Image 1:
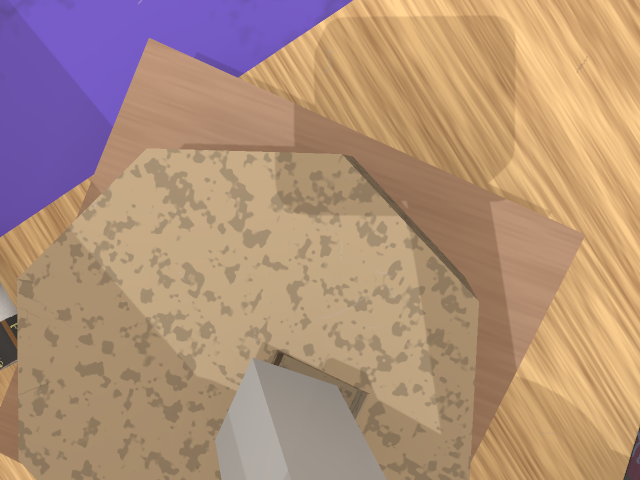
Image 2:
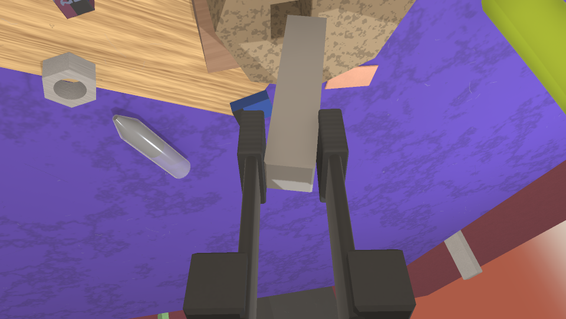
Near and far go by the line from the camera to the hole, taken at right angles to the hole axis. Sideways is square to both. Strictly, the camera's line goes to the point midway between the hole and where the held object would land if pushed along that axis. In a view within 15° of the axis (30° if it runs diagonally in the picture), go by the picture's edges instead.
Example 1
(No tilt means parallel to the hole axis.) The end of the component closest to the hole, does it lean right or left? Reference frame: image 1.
It leans left.

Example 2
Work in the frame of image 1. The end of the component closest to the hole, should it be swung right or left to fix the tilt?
It should be swung right.

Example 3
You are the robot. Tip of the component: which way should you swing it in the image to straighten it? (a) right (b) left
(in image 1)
a

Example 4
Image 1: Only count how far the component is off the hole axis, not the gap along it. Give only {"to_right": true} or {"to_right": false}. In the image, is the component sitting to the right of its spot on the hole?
{"to_right": false}

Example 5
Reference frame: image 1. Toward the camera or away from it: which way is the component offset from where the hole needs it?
Toward

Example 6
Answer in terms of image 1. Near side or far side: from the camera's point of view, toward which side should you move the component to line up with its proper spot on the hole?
Far side

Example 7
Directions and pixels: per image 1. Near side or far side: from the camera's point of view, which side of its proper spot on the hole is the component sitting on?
Near side

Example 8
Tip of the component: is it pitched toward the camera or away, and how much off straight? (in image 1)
Toward, 1.7°

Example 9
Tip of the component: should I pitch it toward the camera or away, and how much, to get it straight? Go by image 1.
Away, 1.7°
